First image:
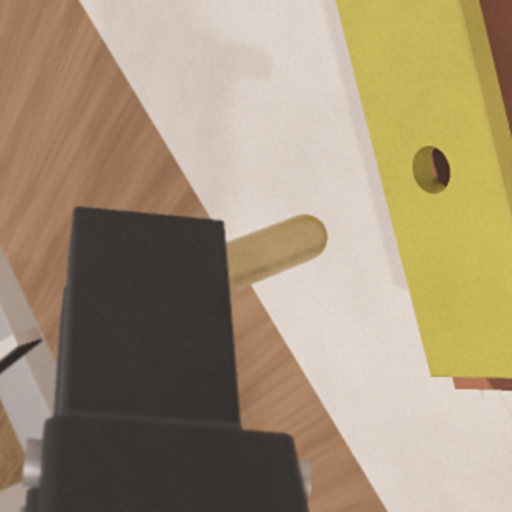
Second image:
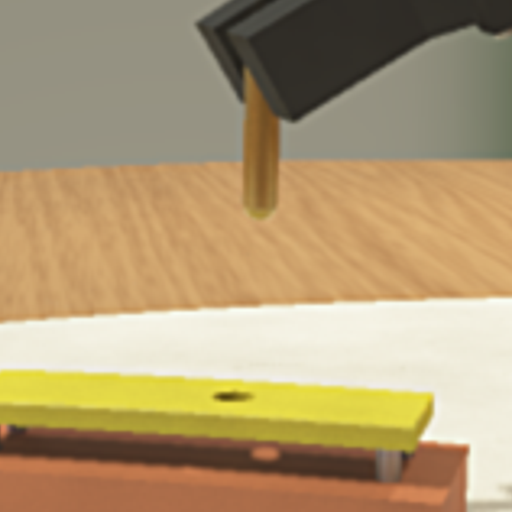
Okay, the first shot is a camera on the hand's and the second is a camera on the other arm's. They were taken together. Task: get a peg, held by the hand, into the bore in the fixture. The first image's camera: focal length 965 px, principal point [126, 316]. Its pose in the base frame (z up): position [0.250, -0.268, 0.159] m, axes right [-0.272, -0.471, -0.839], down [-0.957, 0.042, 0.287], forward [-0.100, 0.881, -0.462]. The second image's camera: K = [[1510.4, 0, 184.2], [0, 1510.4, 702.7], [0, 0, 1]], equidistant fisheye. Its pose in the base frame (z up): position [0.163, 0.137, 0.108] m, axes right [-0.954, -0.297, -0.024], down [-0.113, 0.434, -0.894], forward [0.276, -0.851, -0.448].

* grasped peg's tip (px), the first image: [321, 230]
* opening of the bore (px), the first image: [430, 170]
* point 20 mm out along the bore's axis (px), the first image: [347, 196]
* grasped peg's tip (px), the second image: [259, 220]
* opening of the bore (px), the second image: [233, 396]
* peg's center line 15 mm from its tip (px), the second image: [261, 146]
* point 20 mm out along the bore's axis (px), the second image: [232, 299]
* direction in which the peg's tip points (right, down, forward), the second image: [-0.01, 0.85, 0.53]
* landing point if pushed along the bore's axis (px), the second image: [261, 386]
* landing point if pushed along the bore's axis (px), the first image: [476, 179]

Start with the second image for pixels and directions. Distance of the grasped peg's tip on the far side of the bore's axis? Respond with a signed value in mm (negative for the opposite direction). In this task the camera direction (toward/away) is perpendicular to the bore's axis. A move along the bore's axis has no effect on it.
8

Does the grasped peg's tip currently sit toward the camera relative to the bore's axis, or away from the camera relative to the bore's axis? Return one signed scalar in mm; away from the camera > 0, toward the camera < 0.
8

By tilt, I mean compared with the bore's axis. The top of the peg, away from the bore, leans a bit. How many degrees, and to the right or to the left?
2° to the right

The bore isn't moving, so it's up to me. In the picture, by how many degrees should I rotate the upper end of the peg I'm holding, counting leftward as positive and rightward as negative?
2°

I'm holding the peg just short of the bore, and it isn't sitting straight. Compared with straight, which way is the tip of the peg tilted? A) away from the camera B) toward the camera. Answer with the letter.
A

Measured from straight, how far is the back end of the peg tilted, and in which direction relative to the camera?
5°, toward the camera

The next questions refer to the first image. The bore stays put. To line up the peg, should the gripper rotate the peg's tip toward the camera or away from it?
Rotate the tip 5° away from the camera.

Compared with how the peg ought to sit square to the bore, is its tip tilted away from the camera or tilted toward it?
Toward it

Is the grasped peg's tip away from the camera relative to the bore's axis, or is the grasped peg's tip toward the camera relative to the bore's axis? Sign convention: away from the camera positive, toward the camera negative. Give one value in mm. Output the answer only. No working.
-9

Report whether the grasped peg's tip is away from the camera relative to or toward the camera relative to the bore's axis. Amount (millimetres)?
9 mm toward
